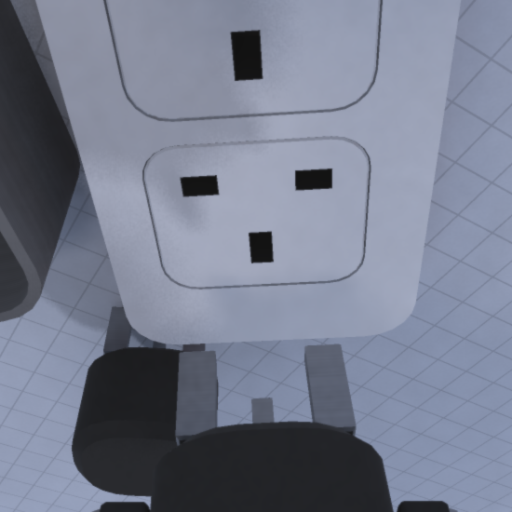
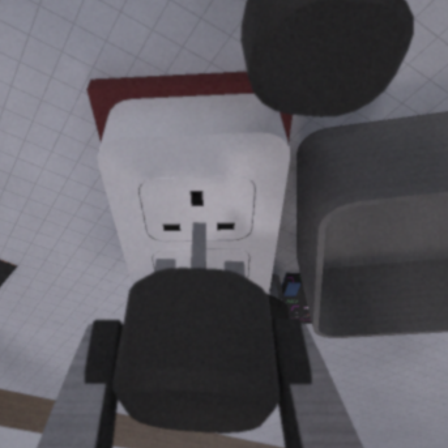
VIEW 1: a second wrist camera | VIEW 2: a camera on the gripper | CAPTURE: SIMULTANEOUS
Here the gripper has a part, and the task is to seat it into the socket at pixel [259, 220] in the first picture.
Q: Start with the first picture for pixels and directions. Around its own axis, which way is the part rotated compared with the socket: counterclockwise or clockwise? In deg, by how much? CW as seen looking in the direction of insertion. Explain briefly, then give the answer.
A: Across its leading end, its midline runs from x=185, y=389 to x=336, y=381
Matched to the socket, that would run from x=186, y=391 to x=336, y=380
So it's rolled about 2° clockwise
Final answer: 2° clockwise
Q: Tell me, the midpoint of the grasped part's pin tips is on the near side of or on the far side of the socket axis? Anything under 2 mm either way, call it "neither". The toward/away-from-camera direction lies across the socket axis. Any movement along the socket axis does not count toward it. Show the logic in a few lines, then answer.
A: The first picture: leading end at x=261, y=385, socket at x=259, y=220
The second picture: leading end at x=199, y=245, socket at x=197, y=211
Let g be the gap along the axis, d the offset away from the first picture's camera, and s the offset to the right in the first picture
s ≈ -0.4 mm
In the first picture it looks 30.9 mm out along the axis: 0.65 g + 0.76 d = 30.9
In the second picture it looks 10.2 mm out along the axis: 0.76 g - 0.65 d = 10.2
Solving: g = 27.8 mm, d = 16.9 mm
Final answer: far side
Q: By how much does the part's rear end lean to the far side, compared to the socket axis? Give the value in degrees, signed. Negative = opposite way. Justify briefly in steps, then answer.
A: If it were straight, the part would be seen about 55° from end-on
It's seen about 54° from end-on
Its rear end leans 55 - 54 = 1° to the near side, so its leading end points to the far side
Final answer: -1
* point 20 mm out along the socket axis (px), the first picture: x=261, y=292
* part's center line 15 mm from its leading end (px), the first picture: x=266, y=458
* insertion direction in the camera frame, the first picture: [0.00, -0.66, 0.75]
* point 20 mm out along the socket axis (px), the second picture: x=198, y=255
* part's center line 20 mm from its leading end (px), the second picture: x=197, y=306
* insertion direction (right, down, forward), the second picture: [0.03, -0.66, 0.75]
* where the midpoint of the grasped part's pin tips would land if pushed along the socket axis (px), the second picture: x=198, y=181
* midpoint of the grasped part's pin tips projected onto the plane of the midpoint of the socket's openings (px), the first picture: x=258, y=279
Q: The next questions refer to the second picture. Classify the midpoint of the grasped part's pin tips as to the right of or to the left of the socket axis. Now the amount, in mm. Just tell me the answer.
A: 0.5 mm right
